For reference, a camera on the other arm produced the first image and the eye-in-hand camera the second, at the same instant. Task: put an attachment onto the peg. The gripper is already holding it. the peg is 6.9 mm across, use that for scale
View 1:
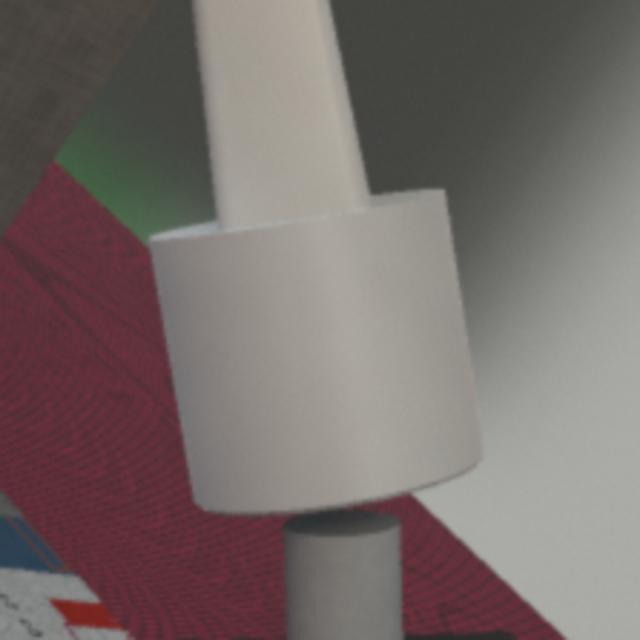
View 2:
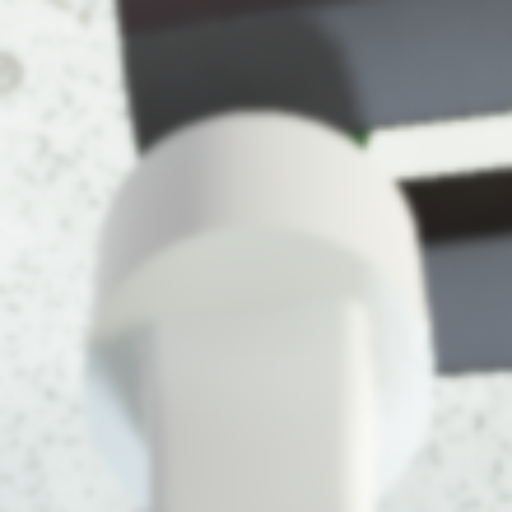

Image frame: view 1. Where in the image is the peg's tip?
[341, 522]
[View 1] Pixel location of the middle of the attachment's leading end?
[340, 479]
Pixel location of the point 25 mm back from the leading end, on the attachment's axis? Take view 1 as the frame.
[270, 56]
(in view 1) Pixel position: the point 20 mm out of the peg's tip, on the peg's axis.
[332, 181]
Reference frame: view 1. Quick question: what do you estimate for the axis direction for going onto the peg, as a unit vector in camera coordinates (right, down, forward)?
[0.02, 0.99, 0.15]
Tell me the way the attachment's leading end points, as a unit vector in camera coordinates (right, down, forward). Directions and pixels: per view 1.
[0.16, 0.98, 0.13]
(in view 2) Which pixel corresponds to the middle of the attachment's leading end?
[256, 262]
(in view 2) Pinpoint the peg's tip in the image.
[278, 248]
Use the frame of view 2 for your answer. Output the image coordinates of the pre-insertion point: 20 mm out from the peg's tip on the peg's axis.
[287, 354]
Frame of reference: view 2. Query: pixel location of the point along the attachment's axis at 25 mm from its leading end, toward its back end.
[259, 471]
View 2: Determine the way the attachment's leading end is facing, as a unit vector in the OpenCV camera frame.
[-0.03, -0.37, 0.93]
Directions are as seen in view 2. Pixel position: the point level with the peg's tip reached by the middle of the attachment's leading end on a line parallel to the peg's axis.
[255, 250]
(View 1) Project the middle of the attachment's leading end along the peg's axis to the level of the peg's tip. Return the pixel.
[341, 517]
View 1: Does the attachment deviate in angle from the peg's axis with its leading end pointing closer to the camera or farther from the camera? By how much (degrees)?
closer, 1.3°
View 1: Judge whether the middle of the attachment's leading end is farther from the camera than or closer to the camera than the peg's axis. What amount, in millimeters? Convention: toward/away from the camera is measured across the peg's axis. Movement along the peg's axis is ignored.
farther, 1.3 mm
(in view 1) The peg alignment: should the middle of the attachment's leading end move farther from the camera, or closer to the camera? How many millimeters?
closer, 1.3 mm
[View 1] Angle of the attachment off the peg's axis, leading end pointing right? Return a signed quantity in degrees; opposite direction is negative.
7.7
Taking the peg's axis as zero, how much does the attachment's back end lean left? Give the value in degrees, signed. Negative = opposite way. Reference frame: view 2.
1.0
